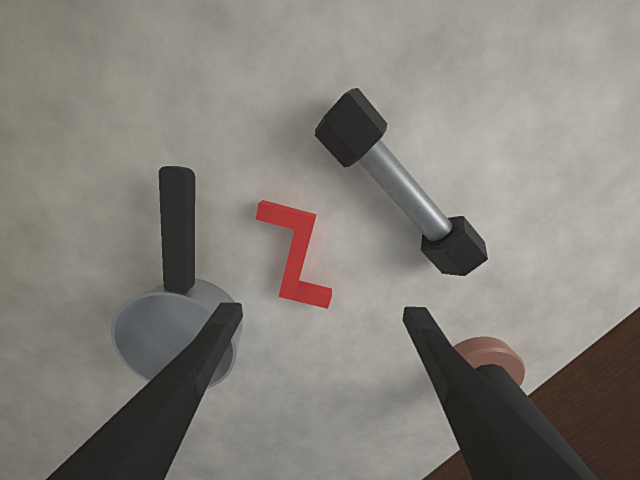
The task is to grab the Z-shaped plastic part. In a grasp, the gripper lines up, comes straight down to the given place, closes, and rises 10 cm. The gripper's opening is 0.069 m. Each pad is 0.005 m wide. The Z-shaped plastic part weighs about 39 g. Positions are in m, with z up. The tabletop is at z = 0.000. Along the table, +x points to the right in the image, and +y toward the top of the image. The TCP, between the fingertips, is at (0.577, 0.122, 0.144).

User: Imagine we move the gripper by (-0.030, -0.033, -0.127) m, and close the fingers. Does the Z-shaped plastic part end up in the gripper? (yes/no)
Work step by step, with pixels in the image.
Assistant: Open fingertips: (258, 259) and (328, 260)
Their height above the table: 0.018 m
Way in: clear.
Between the pads: nothing. They close 0.002 m short of it.
Answer: no
